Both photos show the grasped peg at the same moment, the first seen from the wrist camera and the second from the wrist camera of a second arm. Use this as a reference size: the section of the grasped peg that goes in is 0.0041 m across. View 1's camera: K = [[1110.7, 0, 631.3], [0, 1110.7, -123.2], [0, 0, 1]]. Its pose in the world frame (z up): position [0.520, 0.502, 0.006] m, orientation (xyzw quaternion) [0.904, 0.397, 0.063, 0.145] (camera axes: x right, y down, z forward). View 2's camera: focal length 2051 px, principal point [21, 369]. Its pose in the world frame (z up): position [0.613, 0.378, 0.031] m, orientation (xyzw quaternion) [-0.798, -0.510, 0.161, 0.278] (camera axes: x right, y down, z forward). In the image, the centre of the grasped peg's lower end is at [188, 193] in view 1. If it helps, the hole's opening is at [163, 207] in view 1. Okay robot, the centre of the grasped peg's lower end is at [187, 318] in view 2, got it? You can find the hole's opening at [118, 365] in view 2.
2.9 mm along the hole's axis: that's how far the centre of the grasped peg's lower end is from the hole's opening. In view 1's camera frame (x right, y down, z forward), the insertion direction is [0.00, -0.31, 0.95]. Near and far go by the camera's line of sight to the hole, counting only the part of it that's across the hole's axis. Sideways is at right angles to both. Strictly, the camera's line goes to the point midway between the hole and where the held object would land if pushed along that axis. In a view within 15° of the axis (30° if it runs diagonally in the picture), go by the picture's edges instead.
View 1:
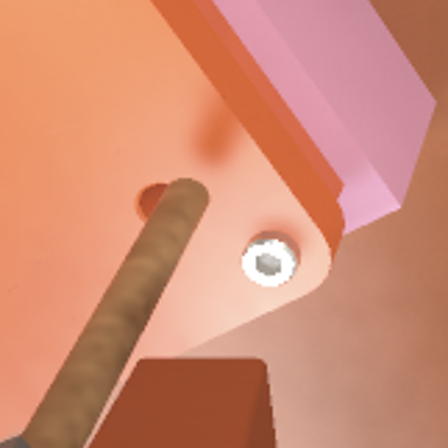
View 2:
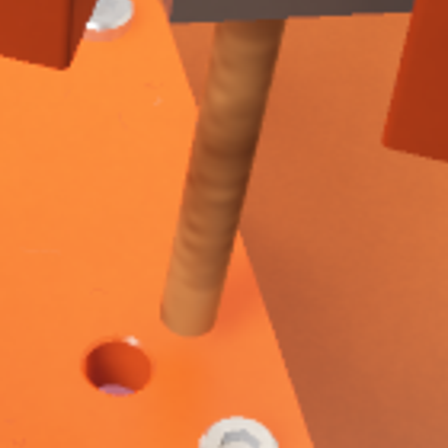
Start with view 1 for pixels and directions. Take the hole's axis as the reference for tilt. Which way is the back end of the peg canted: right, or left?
It's canted right.
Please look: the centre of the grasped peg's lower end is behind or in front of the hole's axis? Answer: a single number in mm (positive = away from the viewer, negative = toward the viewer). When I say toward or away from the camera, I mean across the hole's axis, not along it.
-5.1
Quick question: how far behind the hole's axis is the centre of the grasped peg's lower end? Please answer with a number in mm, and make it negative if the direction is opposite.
-5.1
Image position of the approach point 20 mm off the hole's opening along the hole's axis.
[63, 356]
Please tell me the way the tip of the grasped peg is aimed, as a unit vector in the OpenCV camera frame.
[-0.04, -0.34, 0.94]
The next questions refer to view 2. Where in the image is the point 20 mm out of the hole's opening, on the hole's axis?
[138, 175]
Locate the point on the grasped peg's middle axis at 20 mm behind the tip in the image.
[227, 130]
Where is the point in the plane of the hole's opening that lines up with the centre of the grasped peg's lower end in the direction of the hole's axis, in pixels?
[183, 342]
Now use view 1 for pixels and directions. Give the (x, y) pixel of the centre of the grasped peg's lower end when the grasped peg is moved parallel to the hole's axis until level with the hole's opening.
[200, 176]
